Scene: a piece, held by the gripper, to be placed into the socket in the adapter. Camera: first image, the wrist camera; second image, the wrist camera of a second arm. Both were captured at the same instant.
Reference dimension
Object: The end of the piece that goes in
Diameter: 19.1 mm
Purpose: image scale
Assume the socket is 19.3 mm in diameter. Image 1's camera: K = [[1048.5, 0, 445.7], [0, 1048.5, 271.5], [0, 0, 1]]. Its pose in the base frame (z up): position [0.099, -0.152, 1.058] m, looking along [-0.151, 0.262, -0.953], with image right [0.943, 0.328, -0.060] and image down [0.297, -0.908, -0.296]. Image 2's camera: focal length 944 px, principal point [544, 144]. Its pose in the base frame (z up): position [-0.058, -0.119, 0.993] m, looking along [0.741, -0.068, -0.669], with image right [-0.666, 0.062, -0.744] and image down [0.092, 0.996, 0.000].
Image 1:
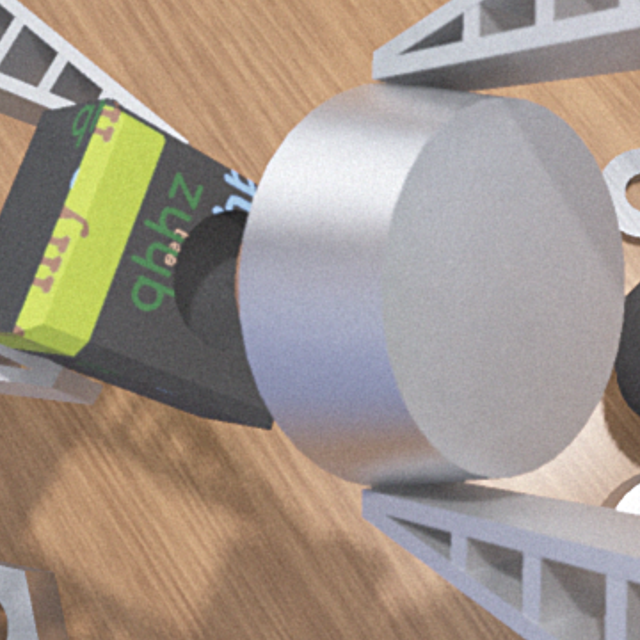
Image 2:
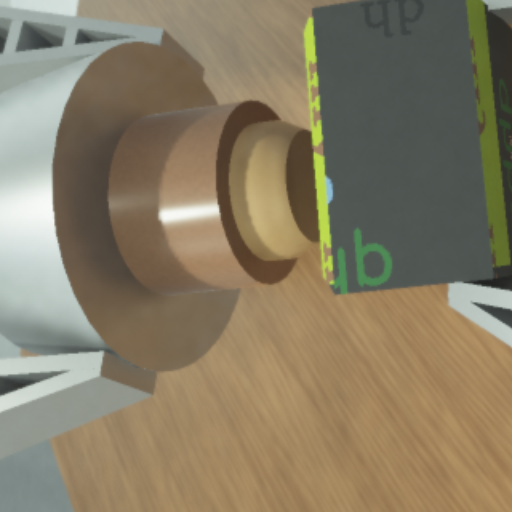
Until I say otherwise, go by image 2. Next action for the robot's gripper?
It's lined up and straight, so push it straight in.
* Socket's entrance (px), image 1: [235, 280]
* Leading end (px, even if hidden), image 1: [285, 281]
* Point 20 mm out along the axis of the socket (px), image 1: [330, 282]
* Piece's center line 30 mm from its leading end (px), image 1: [456, 286]
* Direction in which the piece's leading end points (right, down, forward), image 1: [-0.73, -0.01, 0.68]
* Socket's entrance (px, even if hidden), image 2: [388, 176]
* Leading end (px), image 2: [311, 185]
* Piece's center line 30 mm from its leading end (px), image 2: [115, 210]
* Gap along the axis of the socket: 11.0 mm
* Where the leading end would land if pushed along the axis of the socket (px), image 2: [388, 176]
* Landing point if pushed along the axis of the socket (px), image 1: [235, 280]
